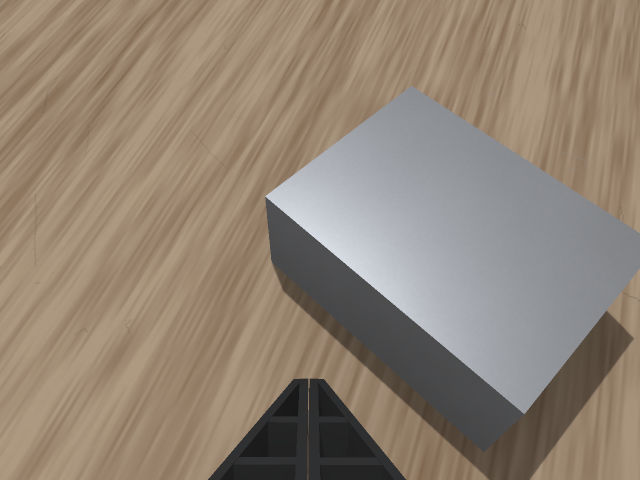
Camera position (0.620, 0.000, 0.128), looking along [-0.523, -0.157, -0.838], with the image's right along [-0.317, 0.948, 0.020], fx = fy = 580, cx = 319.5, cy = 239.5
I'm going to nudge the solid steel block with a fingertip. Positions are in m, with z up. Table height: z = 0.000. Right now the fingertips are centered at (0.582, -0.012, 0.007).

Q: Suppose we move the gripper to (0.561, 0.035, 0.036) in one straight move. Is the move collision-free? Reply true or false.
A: false
